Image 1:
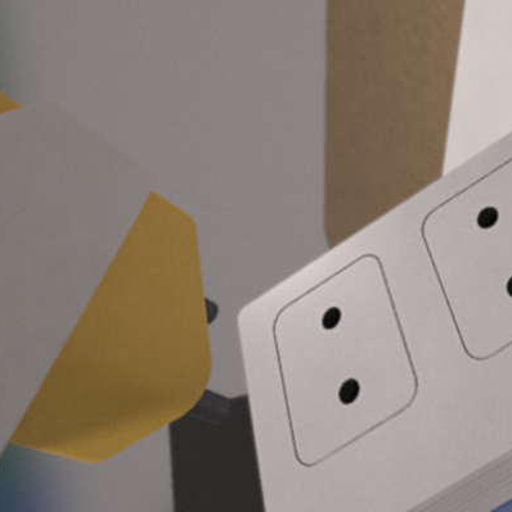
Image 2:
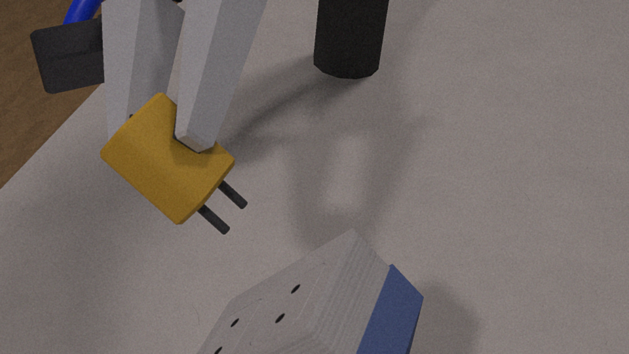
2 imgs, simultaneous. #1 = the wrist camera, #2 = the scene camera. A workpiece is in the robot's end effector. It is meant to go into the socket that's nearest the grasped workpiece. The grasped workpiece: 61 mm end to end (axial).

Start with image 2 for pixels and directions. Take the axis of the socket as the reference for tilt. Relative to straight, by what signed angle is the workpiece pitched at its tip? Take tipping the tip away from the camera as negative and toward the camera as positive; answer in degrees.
+3.2°
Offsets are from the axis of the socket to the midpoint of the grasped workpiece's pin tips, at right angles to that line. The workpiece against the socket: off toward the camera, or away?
away
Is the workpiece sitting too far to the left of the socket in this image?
No
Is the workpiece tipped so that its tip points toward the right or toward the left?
Its tip points toward the right.
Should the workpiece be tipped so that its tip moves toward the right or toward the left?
Its tip should move toward the left.
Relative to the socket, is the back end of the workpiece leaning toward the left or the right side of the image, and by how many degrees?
Toward the left side, 3.1 degrees
